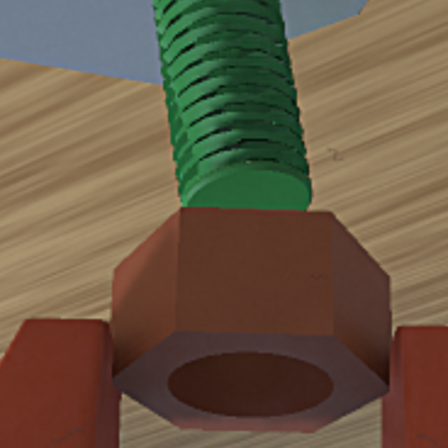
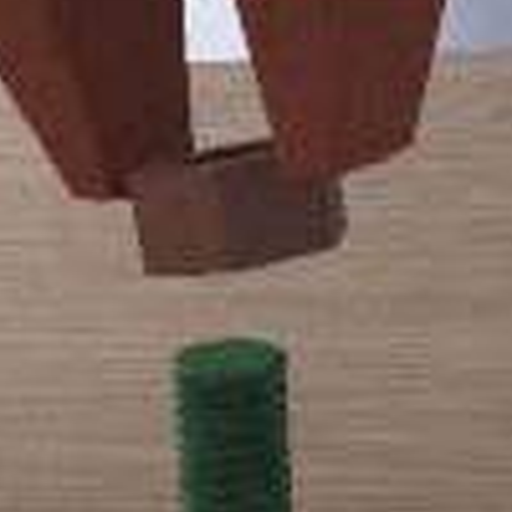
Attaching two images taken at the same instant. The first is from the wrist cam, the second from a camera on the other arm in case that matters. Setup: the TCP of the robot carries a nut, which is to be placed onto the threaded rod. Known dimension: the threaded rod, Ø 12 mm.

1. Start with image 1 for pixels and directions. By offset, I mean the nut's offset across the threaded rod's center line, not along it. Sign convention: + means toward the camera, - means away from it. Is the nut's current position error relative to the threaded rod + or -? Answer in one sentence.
The error is +.

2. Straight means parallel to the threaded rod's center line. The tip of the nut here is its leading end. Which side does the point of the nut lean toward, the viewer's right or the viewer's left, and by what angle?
The viewer's right, 9°

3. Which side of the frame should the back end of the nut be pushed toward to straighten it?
Right
